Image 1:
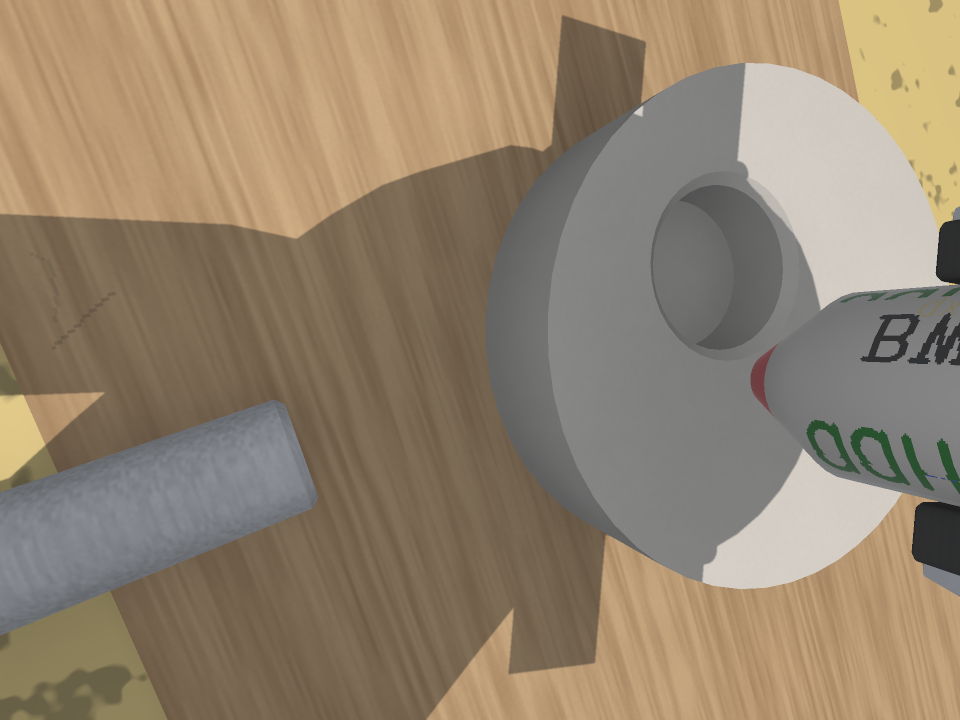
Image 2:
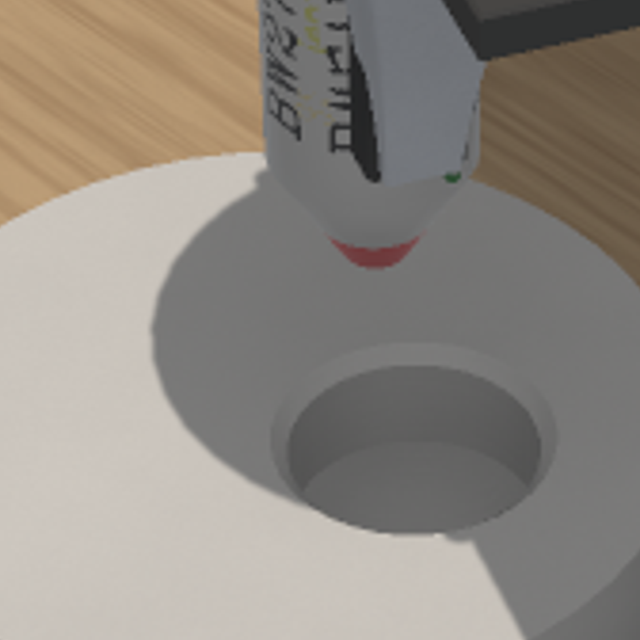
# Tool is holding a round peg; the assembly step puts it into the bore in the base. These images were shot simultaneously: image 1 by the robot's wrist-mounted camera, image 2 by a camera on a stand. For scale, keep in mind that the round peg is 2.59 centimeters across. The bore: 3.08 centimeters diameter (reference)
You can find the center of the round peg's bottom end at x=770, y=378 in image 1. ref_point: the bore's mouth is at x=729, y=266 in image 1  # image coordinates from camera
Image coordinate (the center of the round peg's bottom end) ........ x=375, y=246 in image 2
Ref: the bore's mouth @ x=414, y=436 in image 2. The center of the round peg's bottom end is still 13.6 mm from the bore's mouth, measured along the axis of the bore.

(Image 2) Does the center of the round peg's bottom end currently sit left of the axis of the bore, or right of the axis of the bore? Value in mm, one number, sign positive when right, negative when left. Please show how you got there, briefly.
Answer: Tip at x=375, y=246, bore at x=414, y=436
Gap along the axis ≈ 13.6 mm
Pushed straight in, it lands at x=377, y=330
Its miss has a component of 34.9 px left
Scale that way ≈ 8.17 px/mm
Offset = 34.9 / 8.17 = 4.3 mm
So: -4.3
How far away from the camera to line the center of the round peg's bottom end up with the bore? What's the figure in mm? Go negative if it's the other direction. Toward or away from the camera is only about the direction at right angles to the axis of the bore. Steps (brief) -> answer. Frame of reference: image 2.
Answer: Image 2: tip at x=375, y=246, bore at x=414, y=436
Image 1: tip at x=770, y=378, bore at x=729, y=266
Let g be the gap along the axis, d the offset away from image 2's camera, and s the offset to the right in image 2
s ≈ -4.3 mm
In image 2 it looks 23.3 mm out along the axis: 0.74 g + 0.67 d = 23.3
In image 1 it looks 4.3 mm out along the axis: 0.69 g - 0.39 d - 0.61 s = 4.3
Solving: g = 13.6 mm, d = 19.8 mm
So: -19.8
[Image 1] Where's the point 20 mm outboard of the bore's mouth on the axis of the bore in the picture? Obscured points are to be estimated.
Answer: x=826, y=252
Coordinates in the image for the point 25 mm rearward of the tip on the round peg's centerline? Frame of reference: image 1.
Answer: x=936, y=392
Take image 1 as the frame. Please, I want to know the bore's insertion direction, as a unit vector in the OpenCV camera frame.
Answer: [-0.35, -0.04, 0.94]
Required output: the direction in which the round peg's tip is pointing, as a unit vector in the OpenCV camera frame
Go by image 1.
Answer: [-0.35, -0.04, 0.94]
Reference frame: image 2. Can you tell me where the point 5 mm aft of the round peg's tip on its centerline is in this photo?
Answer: x=374, y=214
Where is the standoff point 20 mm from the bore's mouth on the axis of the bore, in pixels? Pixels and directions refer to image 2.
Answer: x=412, y=311
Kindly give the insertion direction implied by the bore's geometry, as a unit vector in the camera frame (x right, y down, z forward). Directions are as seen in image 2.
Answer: [-0.05, 0.74, 0.67]
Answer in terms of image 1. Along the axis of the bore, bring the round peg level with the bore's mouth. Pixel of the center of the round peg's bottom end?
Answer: x=710, y=374
